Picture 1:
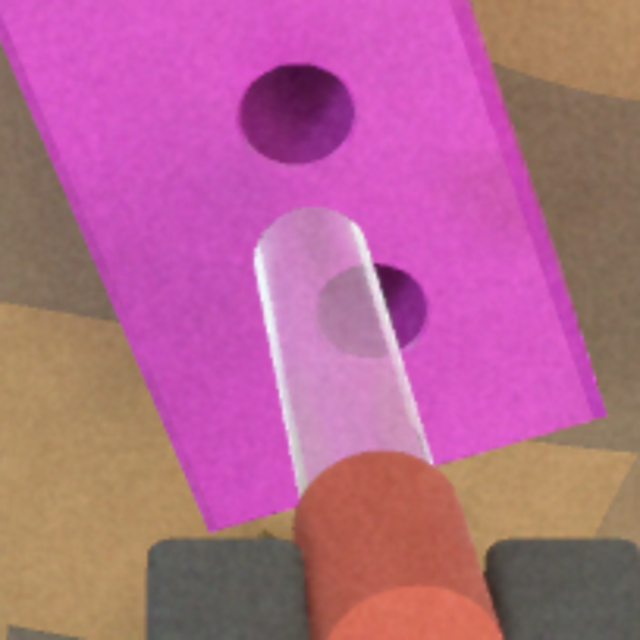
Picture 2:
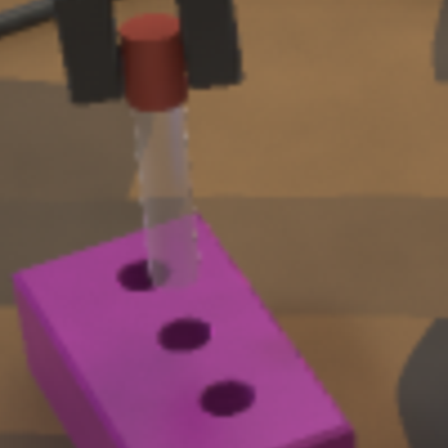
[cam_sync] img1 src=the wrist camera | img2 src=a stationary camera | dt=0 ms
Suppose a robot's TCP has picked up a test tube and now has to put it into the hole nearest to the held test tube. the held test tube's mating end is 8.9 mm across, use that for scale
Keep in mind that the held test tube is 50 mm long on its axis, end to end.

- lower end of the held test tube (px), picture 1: (310, 253)
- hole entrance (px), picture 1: (297, 116)
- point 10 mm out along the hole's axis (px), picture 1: (305, 181)
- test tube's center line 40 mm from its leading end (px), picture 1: (387, 565)
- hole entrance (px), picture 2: (184, 334)
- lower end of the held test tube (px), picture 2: (175, 278)
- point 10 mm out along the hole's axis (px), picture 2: (177, 290)
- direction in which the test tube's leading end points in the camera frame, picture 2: [0.03, 0.90, 0.44]
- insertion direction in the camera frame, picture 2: [0.06, 0.84, 0.54]
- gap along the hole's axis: 0.0152 m
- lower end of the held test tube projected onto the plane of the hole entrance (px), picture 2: (185, 345)
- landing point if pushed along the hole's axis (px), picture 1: (297, 150)

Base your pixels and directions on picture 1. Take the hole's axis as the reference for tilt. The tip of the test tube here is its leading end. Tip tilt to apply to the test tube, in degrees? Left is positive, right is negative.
-3°

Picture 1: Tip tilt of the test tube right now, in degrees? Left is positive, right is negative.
+3°

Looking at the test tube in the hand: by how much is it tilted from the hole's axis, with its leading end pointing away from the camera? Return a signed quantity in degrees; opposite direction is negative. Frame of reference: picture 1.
6

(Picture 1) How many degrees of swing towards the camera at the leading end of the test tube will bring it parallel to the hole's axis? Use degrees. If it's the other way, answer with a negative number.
6

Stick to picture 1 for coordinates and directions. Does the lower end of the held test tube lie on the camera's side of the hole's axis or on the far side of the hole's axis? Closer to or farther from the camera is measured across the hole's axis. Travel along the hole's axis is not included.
far side
